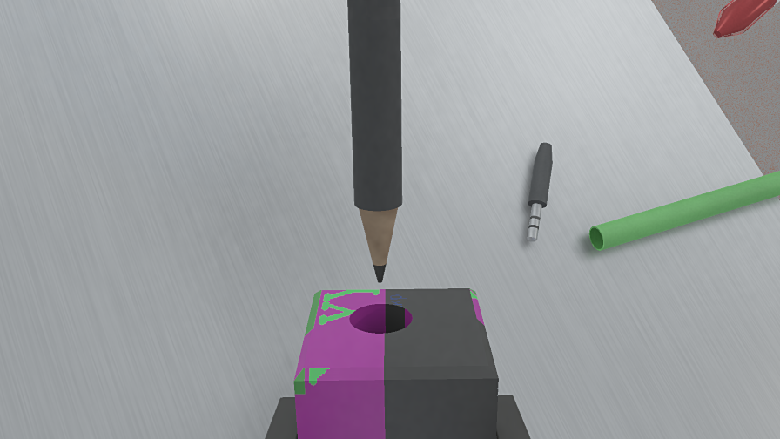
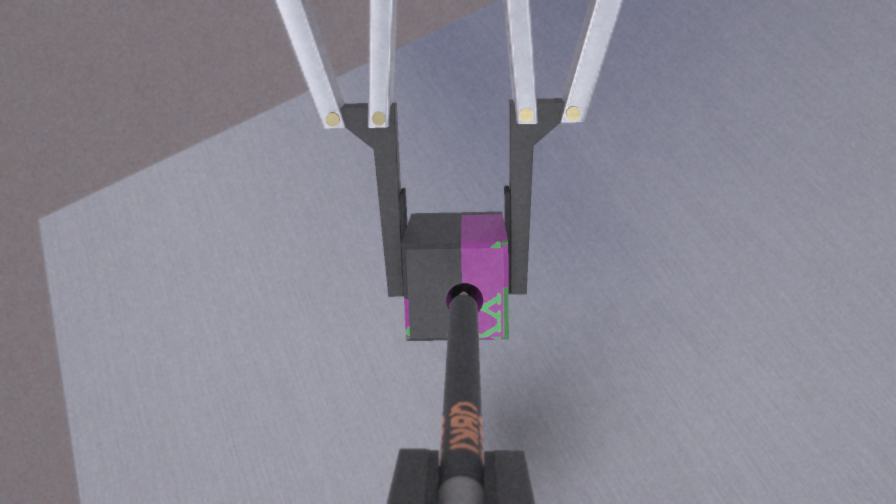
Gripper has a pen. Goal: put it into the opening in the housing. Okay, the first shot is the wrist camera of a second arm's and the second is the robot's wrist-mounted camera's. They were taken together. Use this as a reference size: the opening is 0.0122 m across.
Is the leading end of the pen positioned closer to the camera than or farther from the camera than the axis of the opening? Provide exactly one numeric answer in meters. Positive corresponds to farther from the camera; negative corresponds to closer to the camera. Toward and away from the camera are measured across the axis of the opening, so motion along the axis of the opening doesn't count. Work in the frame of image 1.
-0.006
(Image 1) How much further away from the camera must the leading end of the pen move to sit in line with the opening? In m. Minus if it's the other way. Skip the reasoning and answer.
0.006
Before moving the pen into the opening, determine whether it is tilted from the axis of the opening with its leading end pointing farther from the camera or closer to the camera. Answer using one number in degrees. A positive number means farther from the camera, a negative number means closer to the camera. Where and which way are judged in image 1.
0
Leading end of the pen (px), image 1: (379, 281)
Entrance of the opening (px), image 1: (380, 318)
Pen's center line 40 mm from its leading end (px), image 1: (375, 52)
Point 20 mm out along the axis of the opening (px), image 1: (378, 220)
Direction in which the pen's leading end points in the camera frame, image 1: [0.01, 0.94, 0.34]
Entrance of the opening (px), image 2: (464, 300)
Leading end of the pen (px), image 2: (463, 292)
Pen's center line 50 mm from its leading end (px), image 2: (462, 354)
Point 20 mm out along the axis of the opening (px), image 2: (464, 322)
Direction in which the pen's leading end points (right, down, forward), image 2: [0.02, -0.26, 0.96]
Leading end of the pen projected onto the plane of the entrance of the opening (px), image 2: (463, 282)
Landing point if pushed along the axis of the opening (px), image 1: (381, 334)
